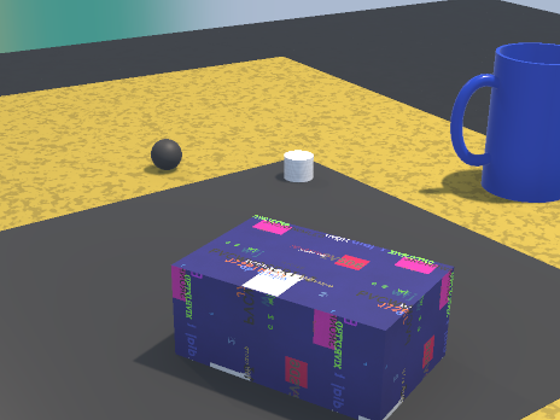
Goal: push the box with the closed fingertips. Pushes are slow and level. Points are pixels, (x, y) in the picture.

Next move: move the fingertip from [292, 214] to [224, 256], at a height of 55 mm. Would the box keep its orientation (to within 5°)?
No
